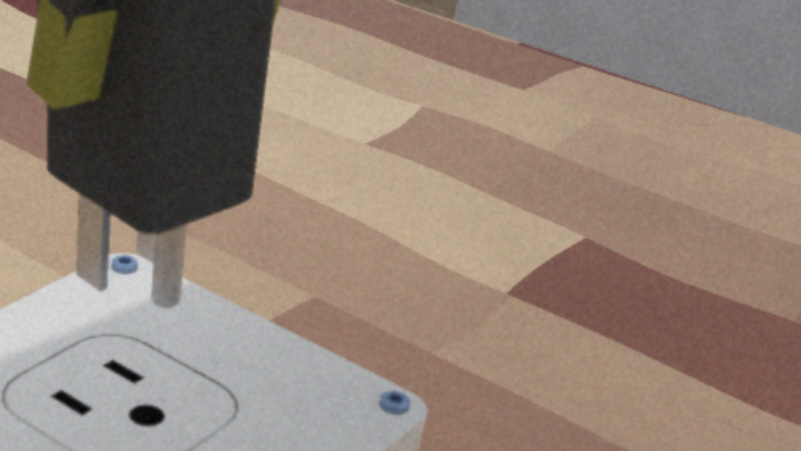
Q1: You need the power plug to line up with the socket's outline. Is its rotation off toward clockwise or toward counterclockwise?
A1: It's off toward clockwise.
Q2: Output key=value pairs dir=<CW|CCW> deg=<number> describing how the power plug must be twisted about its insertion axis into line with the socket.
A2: dir=CCW deg=9
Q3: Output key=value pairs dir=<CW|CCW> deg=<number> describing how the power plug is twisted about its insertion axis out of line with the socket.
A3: dir=CW deg=9
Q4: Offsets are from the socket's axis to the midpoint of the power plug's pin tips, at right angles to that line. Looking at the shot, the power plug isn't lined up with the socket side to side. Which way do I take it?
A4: Left
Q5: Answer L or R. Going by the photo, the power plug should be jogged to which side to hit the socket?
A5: L
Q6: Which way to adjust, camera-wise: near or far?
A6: Near.
